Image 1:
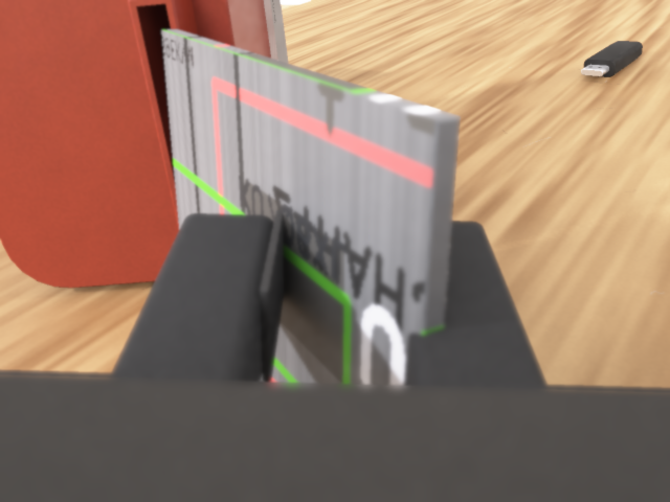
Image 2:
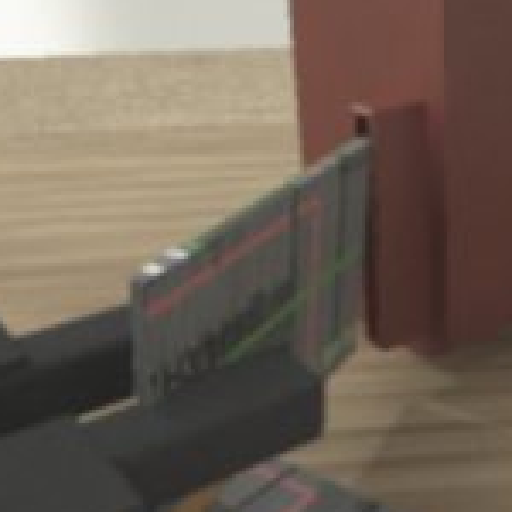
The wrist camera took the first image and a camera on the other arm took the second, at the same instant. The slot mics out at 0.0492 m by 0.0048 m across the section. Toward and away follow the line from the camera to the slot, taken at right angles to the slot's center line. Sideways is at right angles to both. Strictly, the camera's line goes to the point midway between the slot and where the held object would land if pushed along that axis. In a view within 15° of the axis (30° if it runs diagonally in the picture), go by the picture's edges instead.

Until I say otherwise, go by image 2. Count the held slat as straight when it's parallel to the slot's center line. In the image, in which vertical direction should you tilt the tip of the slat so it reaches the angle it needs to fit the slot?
Down

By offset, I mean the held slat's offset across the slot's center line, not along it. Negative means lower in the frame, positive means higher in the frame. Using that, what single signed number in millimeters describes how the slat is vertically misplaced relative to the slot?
-2.2 mm

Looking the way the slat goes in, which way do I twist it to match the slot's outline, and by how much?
Counterclockwise, 7°

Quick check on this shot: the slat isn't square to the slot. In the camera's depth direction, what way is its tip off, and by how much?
Away from the camera, 28°

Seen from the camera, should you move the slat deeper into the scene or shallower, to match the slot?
Shallower

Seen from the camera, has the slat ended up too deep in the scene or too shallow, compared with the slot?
Too deep
